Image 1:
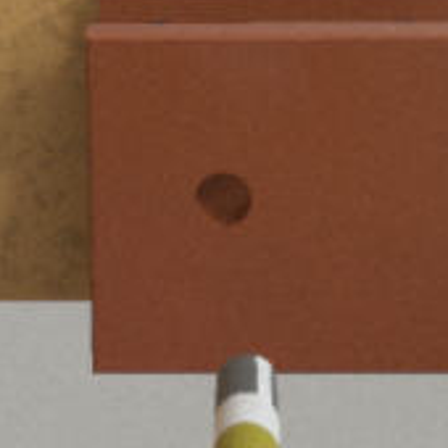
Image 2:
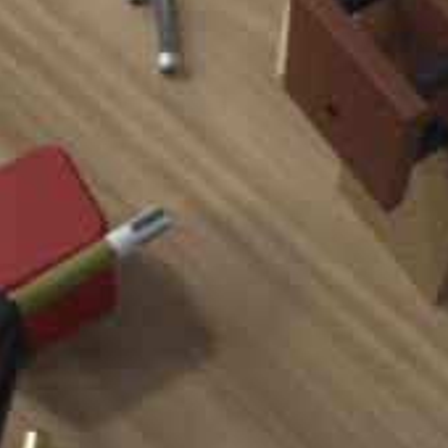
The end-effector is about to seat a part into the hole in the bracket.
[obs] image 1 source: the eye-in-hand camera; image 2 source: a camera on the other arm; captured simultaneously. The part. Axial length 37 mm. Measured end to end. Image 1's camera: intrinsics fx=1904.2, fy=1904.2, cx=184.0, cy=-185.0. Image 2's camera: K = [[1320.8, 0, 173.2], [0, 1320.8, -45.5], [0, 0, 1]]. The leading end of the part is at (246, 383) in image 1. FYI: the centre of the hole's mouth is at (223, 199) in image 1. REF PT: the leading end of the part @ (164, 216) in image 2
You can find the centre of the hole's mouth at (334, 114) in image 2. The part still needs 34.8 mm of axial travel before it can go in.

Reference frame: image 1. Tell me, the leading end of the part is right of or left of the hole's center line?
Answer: right
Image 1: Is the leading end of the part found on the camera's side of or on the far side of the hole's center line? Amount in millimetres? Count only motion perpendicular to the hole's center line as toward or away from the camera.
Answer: 0.4 mm to the far side
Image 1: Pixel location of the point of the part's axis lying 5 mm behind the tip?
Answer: (246, 416)
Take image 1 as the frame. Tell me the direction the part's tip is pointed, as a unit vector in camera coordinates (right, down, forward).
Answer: [0.03, -0.14, 0.99]
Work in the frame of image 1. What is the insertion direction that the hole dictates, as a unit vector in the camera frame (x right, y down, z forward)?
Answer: [0.03, -0.14, 0.99]
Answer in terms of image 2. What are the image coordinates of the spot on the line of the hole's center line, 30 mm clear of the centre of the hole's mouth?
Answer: (187, 204)
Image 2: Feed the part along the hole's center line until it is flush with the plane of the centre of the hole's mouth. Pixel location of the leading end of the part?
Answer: (336, 111)
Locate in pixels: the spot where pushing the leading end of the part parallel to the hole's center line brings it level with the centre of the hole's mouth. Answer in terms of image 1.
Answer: (244, 204)
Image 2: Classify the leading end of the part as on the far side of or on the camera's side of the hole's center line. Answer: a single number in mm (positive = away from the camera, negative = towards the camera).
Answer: -1.8
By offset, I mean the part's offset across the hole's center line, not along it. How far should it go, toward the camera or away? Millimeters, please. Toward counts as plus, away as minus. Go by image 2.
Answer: -1.8 mm
